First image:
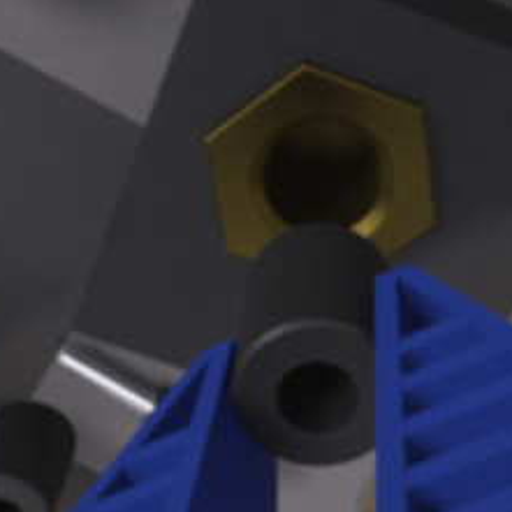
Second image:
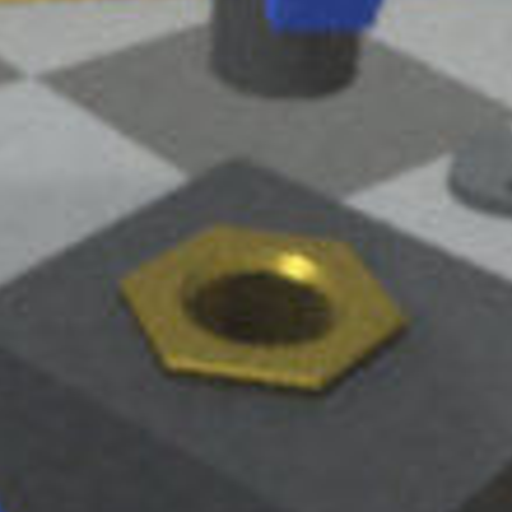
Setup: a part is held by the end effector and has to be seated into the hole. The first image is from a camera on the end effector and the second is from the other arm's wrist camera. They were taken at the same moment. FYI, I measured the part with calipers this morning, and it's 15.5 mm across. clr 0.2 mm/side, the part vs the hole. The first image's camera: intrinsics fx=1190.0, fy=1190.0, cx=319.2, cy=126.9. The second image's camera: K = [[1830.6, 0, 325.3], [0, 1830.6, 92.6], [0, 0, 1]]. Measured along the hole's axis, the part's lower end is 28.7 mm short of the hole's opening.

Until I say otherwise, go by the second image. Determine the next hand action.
It's lined up and straight, so push it straight in.
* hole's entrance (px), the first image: (322, 183)
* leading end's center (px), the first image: (320, 289)
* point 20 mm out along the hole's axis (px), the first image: (321, 253)
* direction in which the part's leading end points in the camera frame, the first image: [0.01, -0.35, 0.94]
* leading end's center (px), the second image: (282, 65)
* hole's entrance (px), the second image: (263, 297)
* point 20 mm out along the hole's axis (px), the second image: (276, 138)
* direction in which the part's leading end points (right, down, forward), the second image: [-0.09, 0.88, 0.46]
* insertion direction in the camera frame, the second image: [-0.08, 0.89, 0.46]
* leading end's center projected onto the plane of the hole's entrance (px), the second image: (263, 297)
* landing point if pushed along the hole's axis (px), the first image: (322, 183)
